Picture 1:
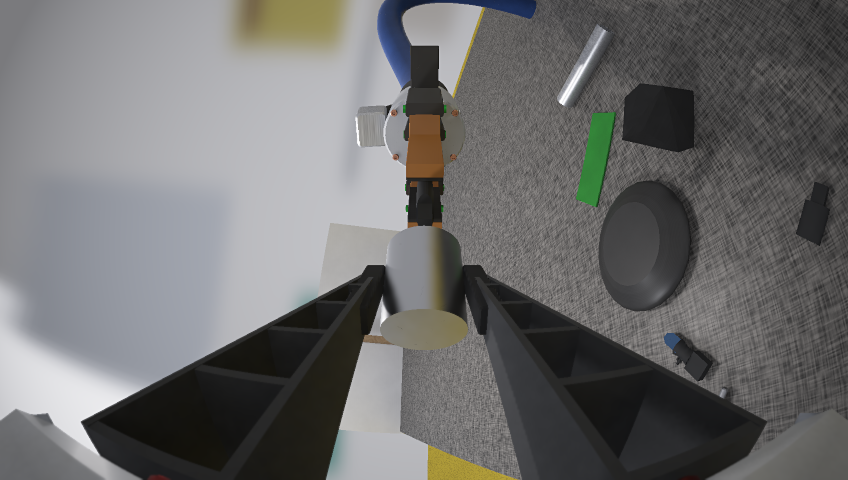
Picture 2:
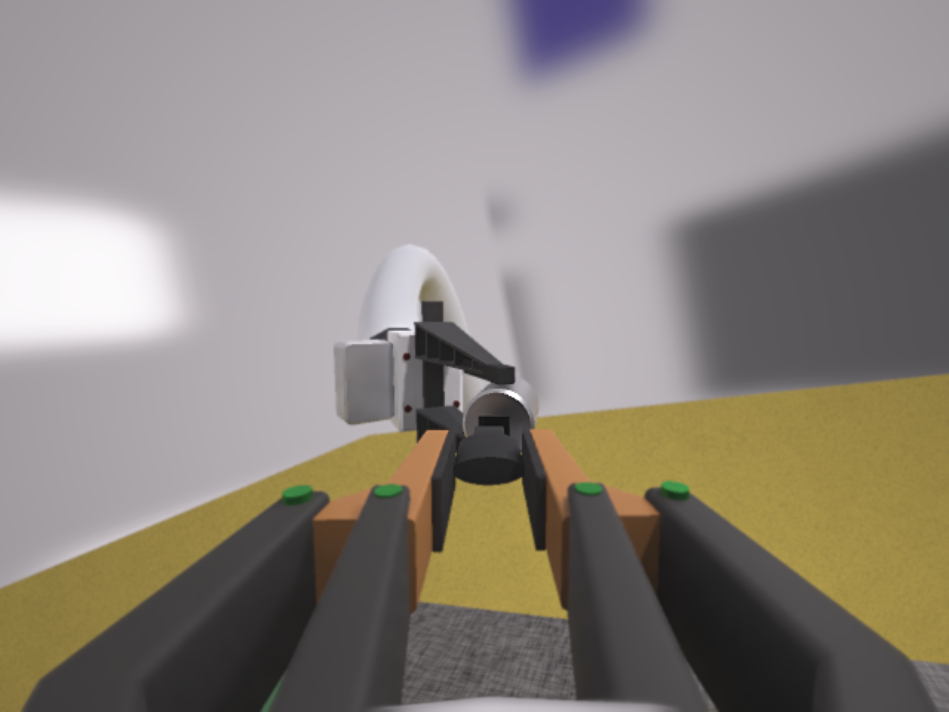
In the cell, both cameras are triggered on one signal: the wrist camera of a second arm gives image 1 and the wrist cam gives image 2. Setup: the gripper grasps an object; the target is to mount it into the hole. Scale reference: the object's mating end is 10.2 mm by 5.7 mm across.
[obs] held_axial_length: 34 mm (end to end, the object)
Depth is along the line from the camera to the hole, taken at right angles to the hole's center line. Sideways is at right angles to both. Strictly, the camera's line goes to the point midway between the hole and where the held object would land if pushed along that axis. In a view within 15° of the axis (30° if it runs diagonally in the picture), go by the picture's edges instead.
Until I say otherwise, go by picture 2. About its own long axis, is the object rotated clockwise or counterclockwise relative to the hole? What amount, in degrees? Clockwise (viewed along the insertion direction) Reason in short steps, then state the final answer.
Across its leading end, its midline runs from (475, 434) to (502, 433)
Matched to the hole, that would run from (475, 434) to (502, 433)
So it's rolled about 0°
Answer: 0°
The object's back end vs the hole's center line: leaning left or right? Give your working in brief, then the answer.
Leading end at (489, 434)
30 mm back along its center line: (489, 466)
If it were straight, that would be at (469, 465)
The difference has a component of 16.8 px right
At about 3.61 px/mm, that's 16.8 / 3.61 = 4.7 mm
Its back end leans asin(4.7 / 30) = 9° that way, so its leading end points left
Answer: Right
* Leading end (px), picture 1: (425, 228)
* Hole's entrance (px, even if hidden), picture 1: (425, 247)
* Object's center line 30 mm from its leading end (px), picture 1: (425, 193)
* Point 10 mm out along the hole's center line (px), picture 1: (425, 228)
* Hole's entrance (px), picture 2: (493, 426)
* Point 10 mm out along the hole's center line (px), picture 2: (489, 434)
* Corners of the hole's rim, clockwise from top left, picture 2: (479, 416), (509, 417), (508, 436), (479, 434)
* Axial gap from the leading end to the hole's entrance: 9.9 mm
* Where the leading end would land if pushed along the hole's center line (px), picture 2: (493, 426)
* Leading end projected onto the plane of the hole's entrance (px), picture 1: (425, 247)
